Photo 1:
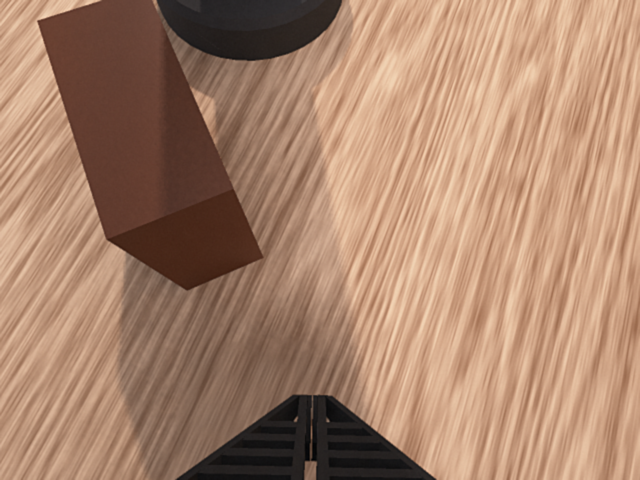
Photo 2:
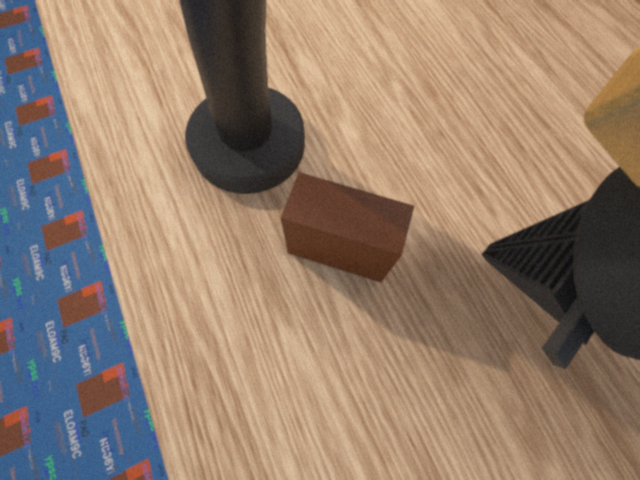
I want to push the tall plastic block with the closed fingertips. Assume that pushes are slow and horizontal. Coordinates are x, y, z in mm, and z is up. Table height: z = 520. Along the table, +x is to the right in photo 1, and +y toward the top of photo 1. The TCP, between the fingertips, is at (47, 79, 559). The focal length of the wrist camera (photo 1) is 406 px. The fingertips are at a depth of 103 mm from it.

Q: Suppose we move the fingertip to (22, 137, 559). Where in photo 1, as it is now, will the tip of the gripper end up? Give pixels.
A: (229, 195)

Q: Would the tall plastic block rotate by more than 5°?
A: Yes.
